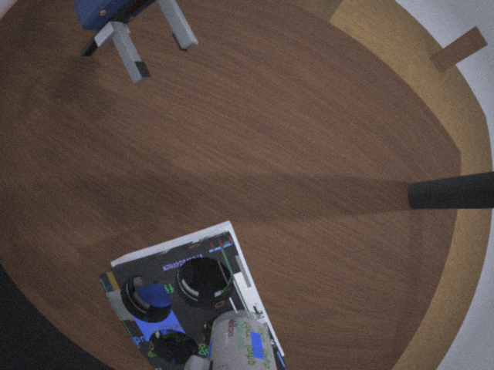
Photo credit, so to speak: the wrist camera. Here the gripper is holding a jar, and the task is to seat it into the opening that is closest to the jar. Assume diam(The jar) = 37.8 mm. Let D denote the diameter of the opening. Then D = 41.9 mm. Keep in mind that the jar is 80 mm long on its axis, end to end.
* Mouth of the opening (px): x=229, y=334
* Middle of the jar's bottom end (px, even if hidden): x=240, y=328
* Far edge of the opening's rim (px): x=232, y=352
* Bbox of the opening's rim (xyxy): [202, 313, 255, 353]
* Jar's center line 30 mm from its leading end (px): x=240, y=359
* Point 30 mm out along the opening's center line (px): x=232, y=359
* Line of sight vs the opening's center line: 37.5°
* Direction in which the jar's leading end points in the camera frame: [-0.05, -0.03, 1.00]
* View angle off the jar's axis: 43.3°
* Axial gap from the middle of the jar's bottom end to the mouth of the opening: 12 mm
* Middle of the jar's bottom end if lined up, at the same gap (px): x=230, y=344
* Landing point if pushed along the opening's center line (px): x=238, y=319

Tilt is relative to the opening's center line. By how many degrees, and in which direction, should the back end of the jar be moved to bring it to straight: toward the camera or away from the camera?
7.2°, toward the camera

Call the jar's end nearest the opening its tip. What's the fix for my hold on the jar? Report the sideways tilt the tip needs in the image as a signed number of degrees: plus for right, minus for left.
-6.5°

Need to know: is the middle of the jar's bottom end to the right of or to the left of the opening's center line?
Right

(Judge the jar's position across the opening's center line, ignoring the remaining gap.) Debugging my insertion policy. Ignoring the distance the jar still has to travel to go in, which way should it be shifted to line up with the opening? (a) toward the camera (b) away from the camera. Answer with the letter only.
b
